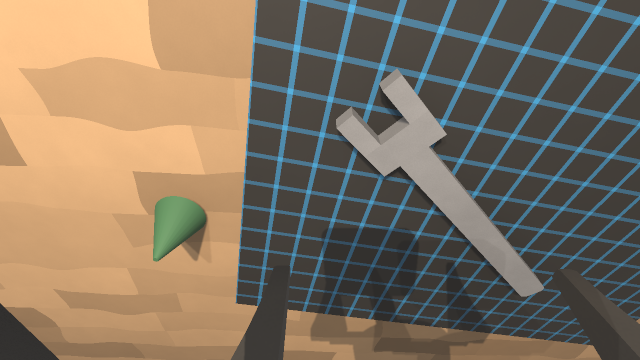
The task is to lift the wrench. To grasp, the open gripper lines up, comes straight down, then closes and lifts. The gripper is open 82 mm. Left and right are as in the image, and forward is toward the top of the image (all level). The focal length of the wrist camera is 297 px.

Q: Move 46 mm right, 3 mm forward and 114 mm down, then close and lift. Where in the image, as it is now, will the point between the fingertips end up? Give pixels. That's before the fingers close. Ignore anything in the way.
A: (448, 111)

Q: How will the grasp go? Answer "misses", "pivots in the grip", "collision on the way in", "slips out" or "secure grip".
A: pivots in the grip

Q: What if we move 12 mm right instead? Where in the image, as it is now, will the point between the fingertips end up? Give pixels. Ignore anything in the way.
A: (461, 271)

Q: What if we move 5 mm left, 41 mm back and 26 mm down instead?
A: (377, 279)

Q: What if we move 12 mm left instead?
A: (382, 270)
